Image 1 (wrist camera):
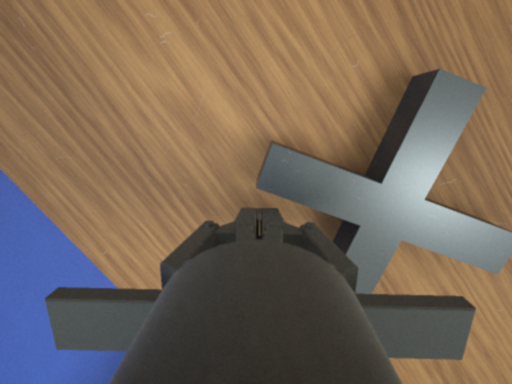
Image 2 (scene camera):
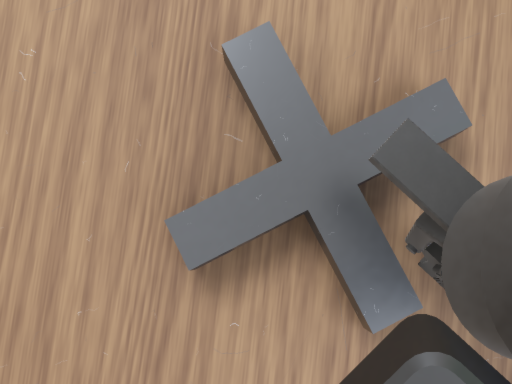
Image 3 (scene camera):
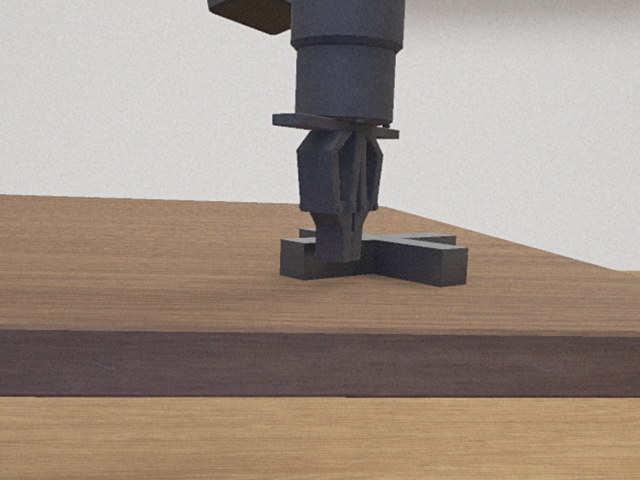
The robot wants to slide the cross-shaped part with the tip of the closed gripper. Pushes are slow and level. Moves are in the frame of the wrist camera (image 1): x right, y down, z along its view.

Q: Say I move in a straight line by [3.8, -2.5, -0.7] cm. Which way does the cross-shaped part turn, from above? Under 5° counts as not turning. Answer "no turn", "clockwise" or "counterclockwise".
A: clockwise

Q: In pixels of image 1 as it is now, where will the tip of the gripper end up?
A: [332, 178]
